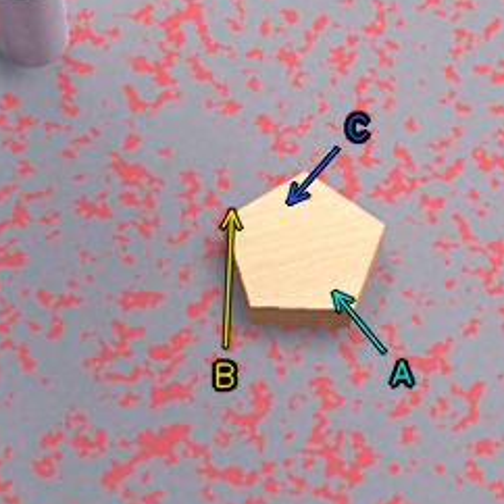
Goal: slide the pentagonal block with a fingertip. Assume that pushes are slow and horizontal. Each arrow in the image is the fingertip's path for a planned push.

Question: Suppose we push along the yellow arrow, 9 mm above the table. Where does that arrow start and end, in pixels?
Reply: From [225, 347] to [232, 211]

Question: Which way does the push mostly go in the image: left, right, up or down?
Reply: up

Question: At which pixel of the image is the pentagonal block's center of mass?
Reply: [302, 255]

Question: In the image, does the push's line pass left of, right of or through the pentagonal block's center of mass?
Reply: Left of it

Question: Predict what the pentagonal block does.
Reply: It slides, and turns clockwise by about 15° (seen from above).
